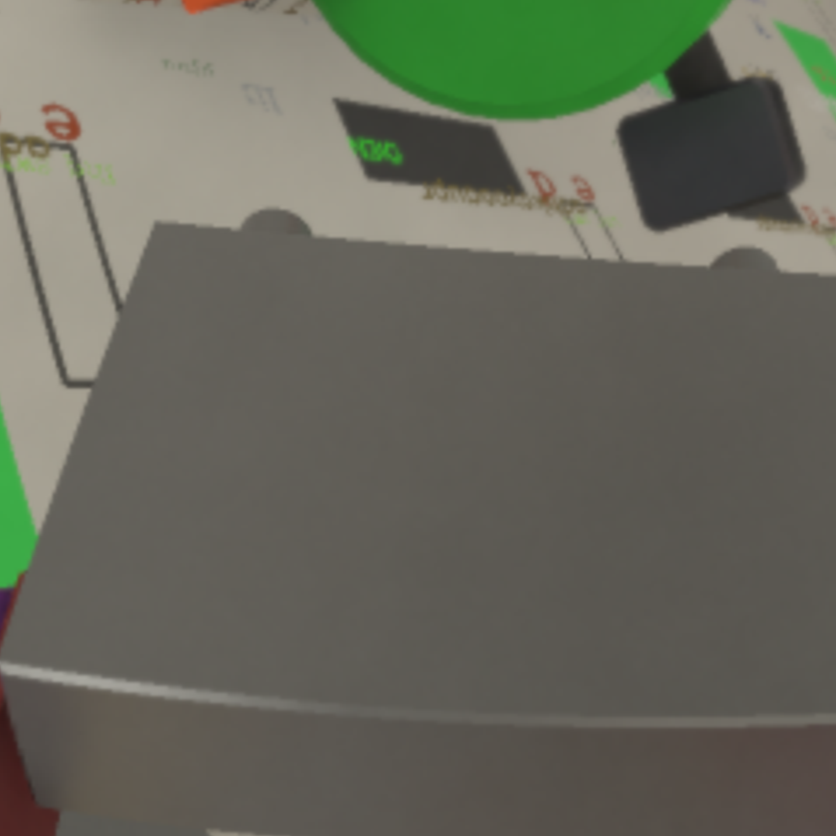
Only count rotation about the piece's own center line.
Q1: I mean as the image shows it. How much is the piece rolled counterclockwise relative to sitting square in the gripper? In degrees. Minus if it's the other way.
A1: -9

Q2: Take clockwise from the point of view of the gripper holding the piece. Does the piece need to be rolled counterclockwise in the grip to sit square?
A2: yes

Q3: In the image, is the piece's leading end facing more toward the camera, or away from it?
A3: away
